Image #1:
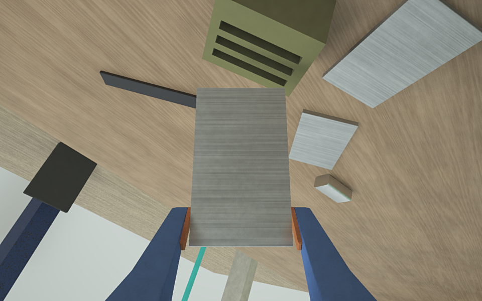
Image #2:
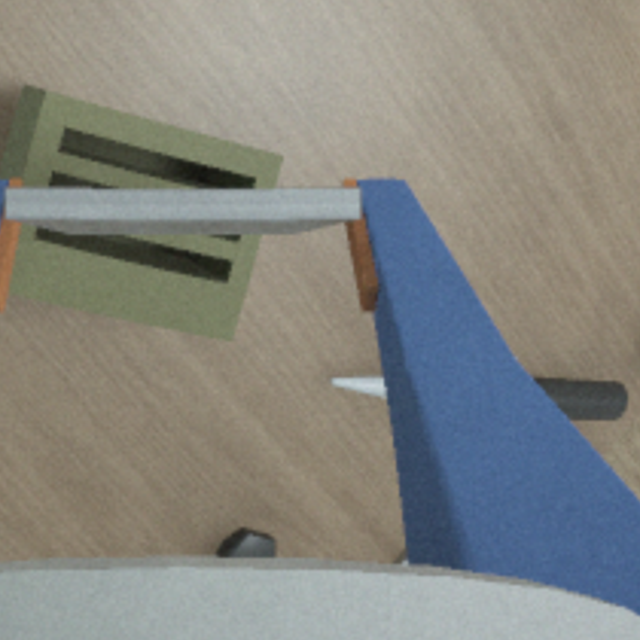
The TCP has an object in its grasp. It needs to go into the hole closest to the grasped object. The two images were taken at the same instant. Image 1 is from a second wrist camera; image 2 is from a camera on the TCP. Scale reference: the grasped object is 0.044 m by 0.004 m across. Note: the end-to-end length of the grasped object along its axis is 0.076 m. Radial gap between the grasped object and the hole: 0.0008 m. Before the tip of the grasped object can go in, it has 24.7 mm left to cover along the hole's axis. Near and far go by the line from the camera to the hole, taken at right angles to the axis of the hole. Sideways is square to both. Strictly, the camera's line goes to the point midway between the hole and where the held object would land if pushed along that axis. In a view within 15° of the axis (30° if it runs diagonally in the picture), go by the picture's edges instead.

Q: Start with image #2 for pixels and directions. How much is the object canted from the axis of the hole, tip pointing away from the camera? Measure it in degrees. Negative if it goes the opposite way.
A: 21
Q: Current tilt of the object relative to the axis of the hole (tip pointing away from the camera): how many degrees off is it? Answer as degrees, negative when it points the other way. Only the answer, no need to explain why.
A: 21
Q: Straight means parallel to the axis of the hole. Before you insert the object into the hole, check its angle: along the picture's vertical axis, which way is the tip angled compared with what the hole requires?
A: Down
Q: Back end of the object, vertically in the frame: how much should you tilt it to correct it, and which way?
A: 2°, down
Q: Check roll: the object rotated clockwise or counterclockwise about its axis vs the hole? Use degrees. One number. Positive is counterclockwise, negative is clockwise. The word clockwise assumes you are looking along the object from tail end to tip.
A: 14
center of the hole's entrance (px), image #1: (254, 56)
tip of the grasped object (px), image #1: (240, 89)
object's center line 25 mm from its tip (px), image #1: (240, 135)
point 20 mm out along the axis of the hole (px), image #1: (244, 82)
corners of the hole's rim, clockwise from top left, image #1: (217, 34), (294, 69), (290, 76), (215, 42)
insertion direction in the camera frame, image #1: [0.29, -0.82, 0.48]
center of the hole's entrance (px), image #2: (148, 208)
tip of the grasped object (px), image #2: (182, 225)
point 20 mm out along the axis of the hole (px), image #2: (174, 223)
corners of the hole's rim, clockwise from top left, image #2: (52, 170), (245, 219), (238, 243), (45, 195)
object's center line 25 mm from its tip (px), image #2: (182, 220)
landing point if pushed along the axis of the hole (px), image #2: (149, 206)
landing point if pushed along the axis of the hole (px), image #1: (254, 56)
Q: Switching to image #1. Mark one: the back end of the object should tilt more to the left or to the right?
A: left
